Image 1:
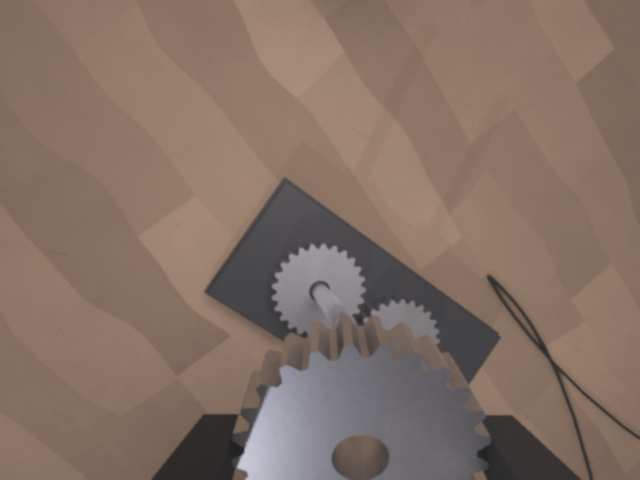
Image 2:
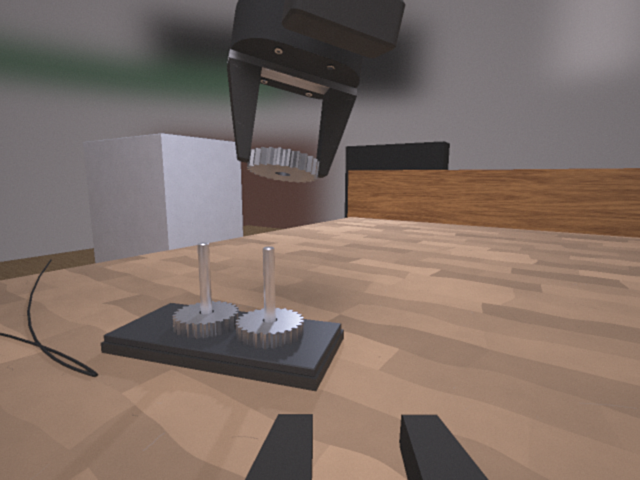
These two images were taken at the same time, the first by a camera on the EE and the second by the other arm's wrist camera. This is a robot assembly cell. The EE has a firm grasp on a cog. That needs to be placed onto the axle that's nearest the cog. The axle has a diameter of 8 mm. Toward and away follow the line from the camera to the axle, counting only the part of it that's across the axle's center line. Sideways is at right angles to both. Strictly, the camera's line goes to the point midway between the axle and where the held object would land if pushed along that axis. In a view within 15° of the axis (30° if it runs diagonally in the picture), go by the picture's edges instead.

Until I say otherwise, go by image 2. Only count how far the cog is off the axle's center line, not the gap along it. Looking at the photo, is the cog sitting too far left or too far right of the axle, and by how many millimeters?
Too far right, 10.1 mm
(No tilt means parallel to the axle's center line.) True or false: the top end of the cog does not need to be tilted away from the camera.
True
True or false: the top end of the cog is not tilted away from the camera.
False
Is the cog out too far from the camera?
Yes
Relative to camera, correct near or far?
Near
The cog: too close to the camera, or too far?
Too far
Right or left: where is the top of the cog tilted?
right
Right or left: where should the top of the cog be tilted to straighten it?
left
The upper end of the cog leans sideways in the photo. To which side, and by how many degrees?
Right, 8°
